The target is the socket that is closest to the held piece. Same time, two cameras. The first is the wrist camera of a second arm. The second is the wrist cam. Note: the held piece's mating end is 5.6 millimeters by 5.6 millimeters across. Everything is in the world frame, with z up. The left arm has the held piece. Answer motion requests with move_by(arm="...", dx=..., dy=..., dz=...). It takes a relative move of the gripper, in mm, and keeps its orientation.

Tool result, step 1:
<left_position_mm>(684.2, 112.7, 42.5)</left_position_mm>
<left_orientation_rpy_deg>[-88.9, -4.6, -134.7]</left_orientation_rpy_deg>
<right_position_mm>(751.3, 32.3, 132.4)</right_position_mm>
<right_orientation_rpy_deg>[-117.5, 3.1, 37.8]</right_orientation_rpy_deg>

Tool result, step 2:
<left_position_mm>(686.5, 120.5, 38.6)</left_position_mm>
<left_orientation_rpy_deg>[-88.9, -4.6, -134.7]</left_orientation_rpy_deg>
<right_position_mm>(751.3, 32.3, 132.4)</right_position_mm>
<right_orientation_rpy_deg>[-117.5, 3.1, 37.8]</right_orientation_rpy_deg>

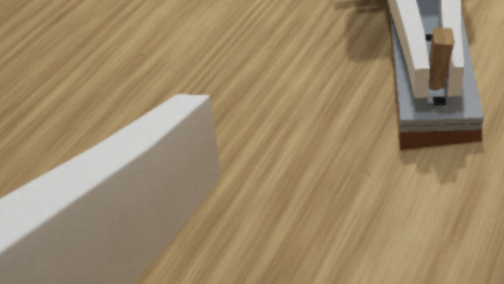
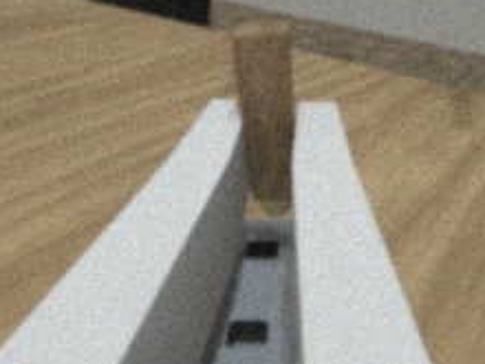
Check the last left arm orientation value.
[-88.9, -4.6, -134.7]
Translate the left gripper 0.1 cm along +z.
move_by(arm="left", dx=0.0, dy=0.0, dz=1.0)
